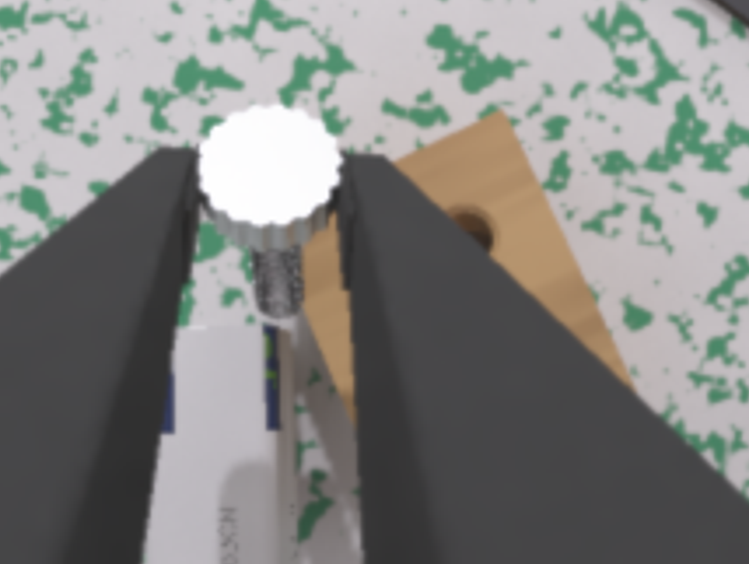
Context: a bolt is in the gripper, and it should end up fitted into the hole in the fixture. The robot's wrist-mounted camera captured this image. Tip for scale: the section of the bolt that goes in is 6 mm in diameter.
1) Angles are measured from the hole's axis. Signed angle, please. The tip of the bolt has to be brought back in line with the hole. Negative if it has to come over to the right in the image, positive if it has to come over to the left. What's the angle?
-8°
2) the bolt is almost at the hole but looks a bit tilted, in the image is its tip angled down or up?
its tip is angled down.
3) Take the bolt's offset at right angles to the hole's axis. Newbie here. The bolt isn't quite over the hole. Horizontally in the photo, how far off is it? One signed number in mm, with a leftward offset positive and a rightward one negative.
+21.4 mm
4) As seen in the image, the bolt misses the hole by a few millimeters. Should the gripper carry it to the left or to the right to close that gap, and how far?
To the right, 21.4 mm
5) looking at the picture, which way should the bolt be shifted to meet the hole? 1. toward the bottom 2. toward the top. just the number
2
